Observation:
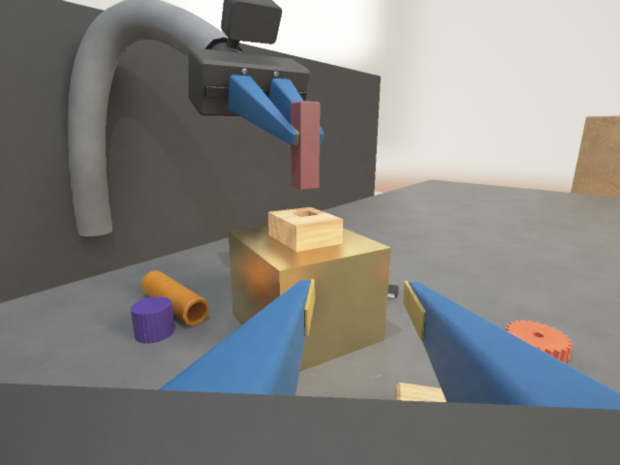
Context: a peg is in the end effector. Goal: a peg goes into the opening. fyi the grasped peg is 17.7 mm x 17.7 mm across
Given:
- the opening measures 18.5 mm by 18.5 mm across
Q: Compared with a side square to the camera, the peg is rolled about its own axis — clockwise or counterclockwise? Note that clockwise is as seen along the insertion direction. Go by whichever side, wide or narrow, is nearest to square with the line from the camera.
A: counterclockwise

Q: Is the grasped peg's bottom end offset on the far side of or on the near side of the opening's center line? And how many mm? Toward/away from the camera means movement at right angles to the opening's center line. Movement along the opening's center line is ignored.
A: Unclear from this view: somewhere between 11.0 mm to the near side and 5.0 mm to the far side. I'd look again from closer, or from another side.
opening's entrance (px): (304, 213)
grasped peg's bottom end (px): (304, 188)
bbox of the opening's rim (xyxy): [290, 210, 319, 217]
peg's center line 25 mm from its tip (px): (305, 159)
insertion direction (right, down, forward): [-0.01, 0.96, 0.27]
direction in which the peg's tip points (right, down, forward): [-0.01, 0.96, 0.27]
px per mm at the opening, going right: 1.1
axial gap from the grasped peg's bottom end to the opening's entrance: 22.8 mm
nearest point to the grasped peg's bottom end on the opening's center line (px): (304, 188)
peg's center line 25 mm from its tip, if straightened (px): (305, 159)
